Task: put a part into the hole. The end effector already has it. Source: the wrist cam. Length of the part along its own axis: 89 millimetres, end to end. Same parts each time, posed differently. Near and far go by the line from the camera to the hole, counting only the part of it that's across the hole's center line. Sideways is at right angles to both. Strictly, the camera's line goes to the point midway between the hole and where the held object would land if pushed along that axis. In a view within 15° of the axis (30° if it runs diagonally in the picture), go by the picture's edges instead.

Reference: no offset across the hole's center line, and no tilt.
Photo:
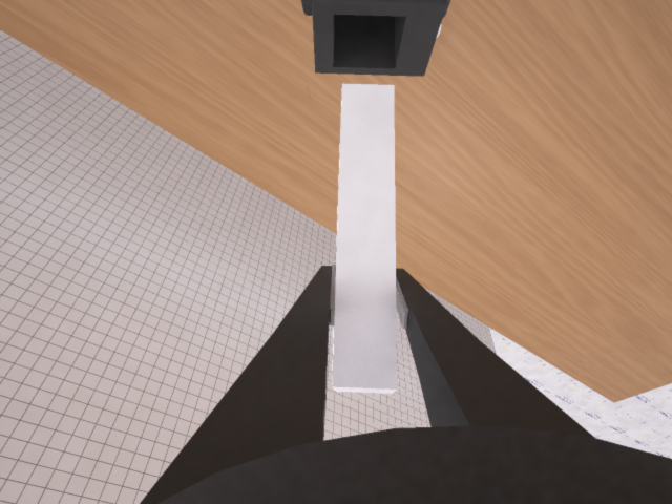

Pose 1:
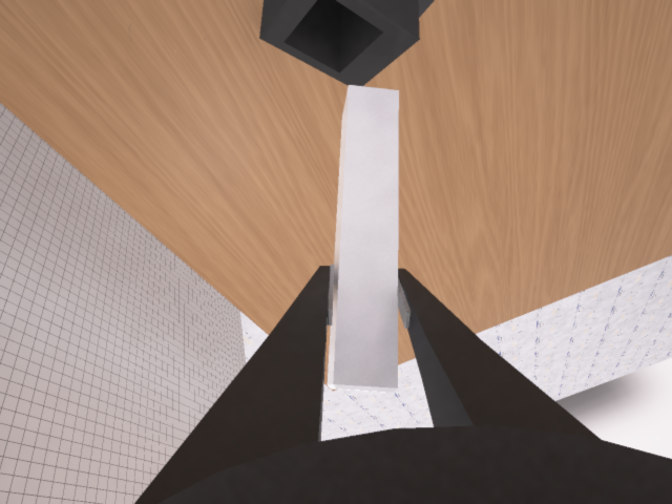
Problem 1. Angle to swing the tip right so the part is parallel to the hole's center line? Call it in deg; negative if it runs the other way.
-1
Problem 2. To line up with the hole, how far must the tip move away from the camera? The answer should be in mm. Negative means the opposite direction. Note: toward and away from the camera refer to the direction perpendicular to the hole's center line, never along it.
-9.9
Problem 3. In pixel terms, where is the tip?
(369,102)
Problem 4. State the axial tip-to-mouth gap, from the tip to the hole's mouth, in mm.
16.3 mm

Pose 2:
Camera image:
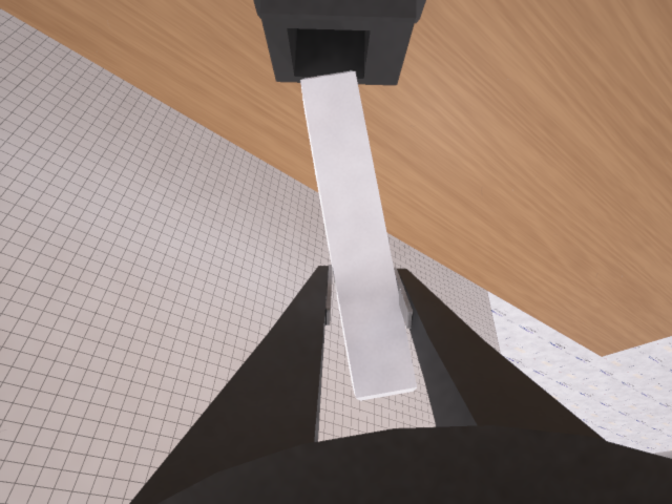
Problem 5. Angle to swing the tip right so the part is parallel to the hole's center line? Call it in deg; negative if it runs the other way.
12
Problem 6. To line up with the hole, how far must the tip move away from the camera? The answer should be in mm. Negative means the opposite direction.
-2.9
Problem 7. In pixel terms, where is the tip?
(327,87)
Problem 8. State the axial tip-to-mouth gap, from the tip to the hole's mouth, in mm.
8.6 mm

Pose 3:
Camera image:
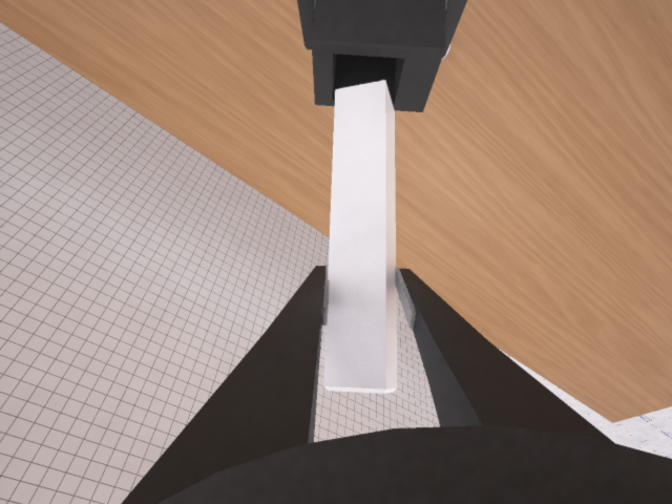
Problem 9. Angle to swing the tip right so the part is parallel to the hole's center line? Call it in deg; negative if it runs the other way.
3
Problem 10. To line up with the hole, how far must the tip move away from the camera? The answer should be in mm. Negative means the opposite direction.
4.3
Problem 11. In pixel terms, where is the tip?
(366,98)
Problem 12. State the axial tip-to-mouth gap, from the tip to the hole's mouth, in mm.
10.3 mm

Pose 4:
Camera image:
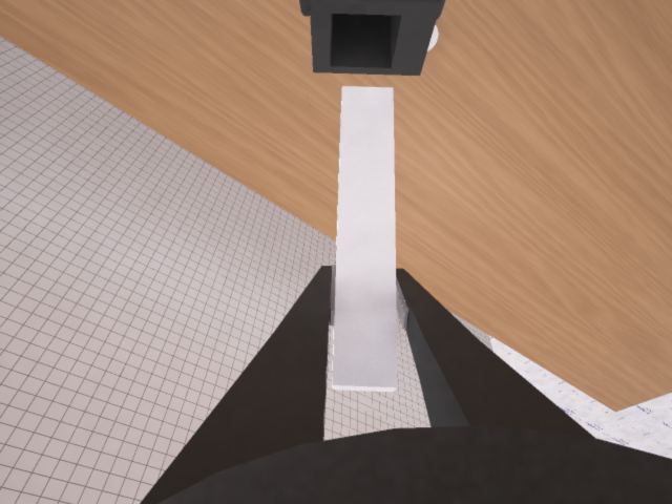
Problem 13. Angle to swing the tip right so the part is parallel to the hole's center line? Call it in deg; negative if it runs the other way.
0
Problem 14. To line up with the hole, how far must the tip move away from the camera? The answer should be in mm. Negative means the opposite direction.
-0.2
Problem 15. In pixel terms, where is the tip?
(365,101)
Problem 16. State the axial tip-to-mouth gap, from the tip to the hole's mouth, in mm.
24.0 mm

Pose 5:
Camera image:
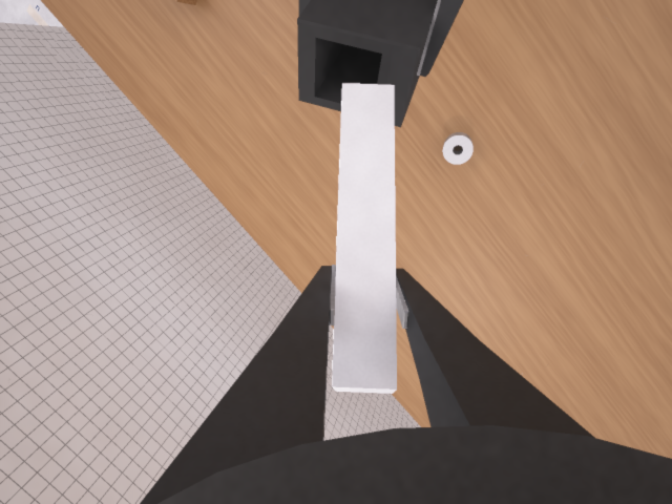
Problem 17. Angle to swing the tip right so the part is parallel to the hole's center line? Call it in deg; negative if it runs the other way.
21
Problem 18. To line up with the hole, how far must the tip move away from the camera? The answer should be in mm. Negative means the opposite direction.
6.0
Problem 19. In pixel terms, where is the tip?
(366,98)
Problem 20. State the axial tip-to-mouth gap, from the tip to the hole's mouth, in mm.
12.5 mm

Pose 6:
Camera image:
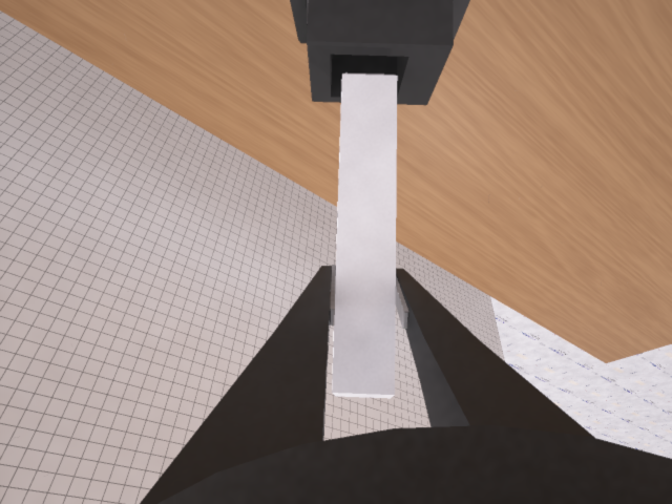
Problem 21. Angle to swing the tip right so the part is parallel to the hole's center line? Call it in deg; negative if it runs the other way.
0
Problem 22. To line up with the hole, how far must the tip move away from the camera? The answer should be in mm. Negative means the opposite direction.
3.1
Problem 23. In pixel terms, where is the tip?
(367,87)
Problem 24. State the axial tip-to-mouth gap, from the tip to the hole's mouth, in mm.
4.9 mm

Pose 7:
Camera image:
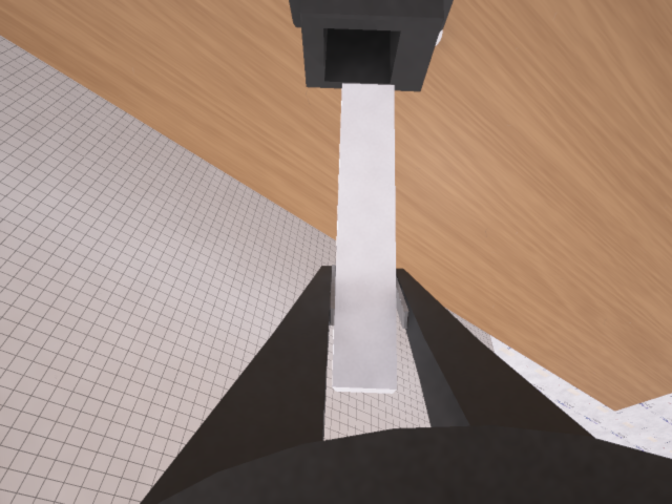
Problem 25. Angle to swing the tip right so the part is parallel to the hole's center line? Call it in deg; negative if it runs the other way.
1
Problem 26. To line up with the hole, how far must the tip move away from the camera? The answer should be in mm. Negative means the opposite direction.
-4.8
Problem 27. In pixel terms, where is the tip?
(366,98)
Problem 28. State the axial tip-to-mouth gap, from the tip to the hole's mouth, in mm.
11.3 mm
